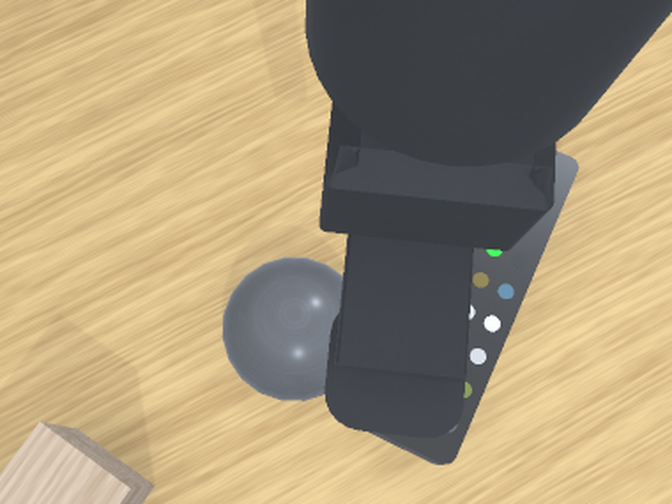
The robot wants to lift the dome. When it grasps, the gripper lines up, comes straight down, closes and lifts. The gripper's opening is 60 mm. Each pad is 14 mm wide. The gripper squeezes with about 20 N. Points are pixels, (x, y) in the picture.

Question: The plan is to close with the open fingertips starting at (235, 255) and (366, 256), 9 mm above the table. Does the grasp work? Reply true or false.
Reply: false
